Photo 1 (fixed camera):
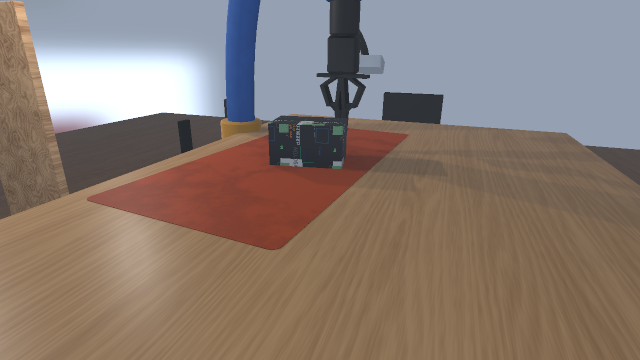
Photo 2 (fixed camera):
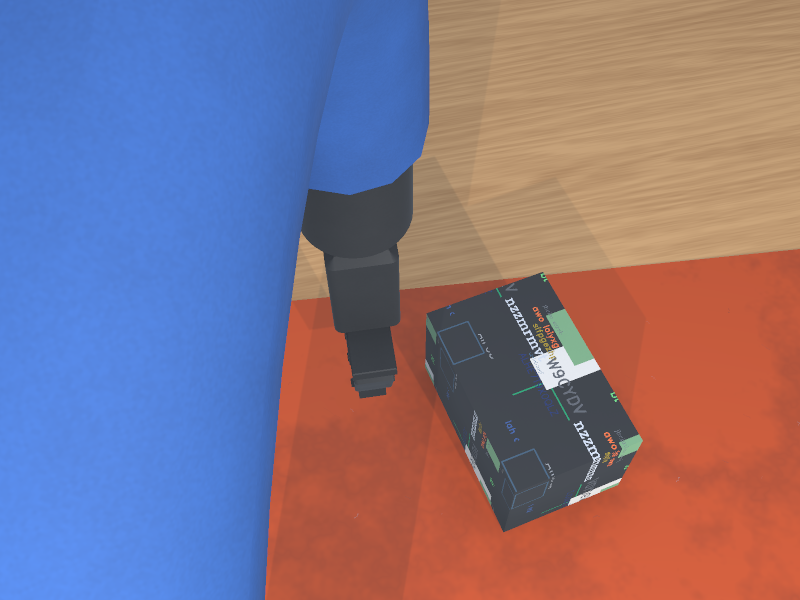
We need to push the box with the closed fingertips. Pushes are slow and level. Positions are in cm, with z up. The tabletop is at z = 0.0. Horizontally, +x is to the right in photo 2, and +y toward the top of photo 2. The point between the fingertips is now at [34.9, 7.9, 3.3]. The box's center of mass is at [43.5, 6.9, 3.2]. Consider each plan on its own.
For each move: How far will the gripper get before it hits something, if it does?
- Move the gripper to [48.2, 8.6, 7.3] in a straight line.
About 3.3 cm
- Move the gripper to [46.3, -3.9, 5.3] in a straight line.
About 8.1 cm
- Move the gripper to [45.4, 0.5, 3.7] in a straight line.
About 5.5 cm
